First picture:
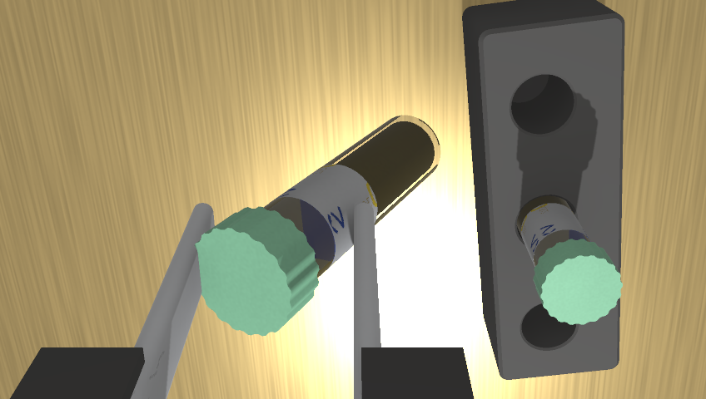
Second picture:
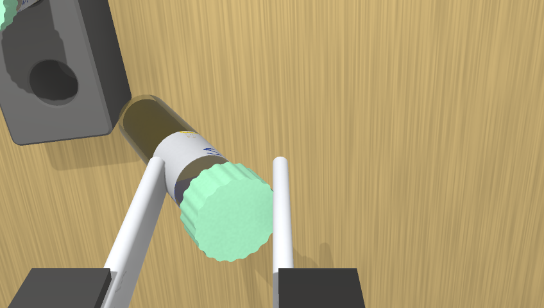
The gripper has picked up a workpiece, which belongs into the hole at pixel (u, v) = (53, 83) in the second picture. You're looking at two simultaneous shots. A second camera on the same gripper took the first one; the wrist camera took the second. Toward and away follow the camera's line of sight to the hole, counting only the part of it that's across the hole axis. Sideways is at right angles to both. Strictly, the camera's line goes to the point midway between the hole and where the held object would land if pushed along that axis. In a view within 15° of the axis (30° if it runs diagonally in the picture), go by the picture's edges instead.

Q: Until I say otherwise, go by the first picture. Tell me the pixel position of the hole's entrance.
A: (543, 105)
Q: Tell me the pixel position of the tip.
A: (410, 146)
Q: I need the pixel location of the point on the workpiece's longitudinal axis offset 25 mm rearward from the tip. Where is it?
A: (364, 183)
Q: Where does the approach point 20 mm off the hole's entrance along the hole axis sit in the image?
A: (559, 127)
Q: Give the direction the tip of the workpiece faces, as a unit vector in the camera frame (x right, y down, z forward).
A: [0.47, -0.39, 0.79]
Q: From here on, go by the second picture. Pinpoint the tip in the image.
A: (143, 118)
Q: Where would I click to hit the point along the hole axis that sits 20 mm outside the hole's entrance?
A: (34, 102)
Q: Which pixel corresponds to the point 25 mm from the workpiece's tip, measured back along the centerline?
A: (168, 146)
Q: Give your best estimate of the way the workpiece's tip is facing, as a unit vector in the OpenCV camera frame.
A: [-0.47, -0.37, 0.80]
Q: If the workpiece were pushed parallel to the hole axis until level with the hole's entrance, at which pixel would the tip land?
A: (161, 83)
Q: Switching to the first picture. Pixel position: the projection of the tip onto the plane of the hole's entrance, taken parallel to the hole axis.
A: (402, 105)
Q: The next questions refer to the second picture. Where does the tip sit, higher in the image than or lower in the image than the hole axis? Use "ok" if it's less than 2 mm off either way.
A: ok
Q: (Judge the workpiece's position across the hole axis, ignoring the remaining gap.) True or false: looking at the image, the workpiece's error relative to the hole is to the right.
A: True
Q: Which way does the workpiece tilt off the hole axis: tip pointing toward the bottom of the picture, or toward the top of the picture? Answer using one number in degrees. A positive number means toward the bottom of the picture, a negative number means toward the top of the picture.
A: +1
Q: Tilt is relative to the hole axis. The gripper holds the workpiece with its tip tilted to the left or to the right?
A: The tip is tilted to the left.
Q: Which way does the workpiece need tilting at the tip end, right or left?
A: Right
